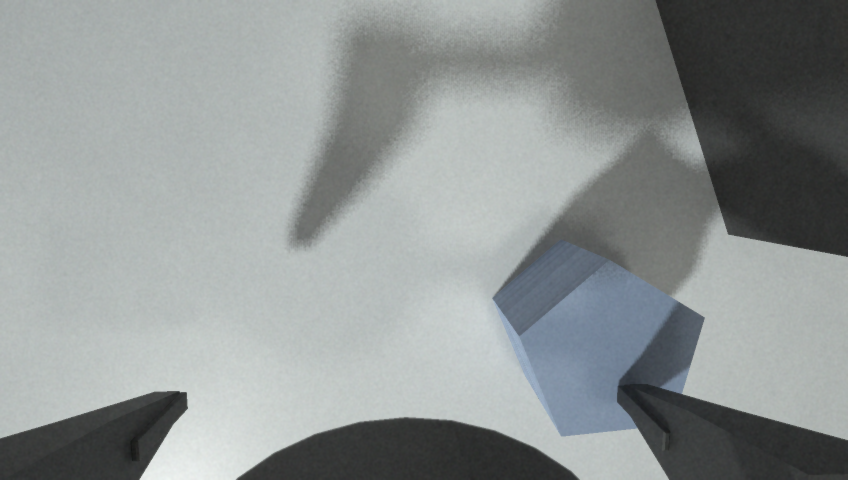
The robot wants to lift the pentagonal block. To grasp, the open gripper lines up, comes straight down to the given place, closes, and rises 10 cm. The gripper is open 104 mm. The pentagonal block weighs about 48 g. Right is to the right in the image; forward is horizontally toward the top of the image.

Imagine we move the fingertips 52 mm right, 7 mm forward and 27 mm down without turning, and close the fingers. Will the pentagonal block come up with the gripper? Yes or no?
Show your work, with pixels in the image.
Open fingertips: [406, 334] and [751, 331]
Their height above the table: 12 mm
Way in: clear.
The fingers overlap it by 26 mm from their tips.
Width at the pads: 41 mm
Once gripped, the pads press on it about 5° from head-on.
Weight: about 48 g
Center of mass: [586, 332], 3 mm horizontally from the middle of where it's gripped
The pads can hold that.
Answer: Yes
